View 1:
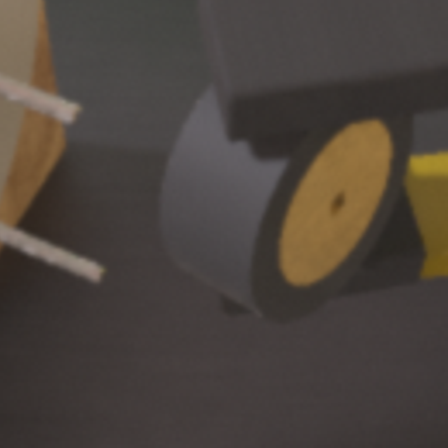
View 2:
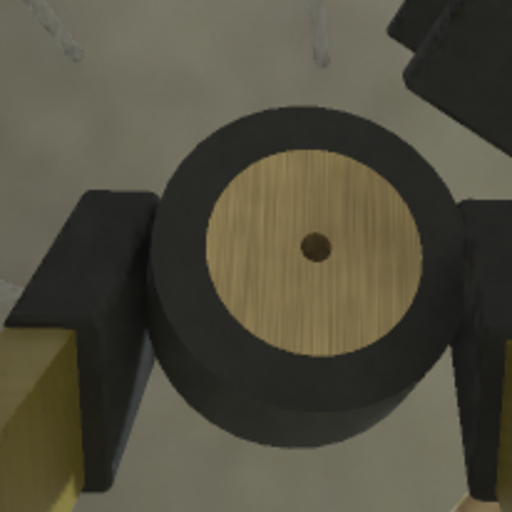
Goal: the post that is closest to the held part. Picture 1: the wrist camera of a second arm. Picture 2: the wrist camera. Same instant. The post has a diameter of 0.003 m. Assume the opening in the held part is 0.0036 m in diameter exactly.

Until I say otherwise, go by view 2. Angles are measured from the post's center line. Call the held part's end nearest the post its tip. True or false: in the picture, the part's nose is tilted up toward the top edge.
False
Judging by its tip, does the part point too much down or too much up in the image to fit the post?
down
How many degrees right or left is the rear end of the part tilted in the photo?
12° right.
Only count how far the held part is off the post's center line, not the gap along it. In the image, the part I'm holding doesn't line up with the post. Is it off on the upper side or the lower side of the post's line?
lower
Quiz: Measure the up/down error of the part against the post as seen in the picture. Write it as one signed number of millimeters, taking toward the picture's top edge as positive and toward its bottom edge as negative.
-4.2 mm
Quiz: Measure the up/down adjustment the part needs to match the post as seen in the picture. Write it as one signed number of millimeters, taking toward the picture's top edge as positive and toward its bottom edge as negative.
+4.2 mm
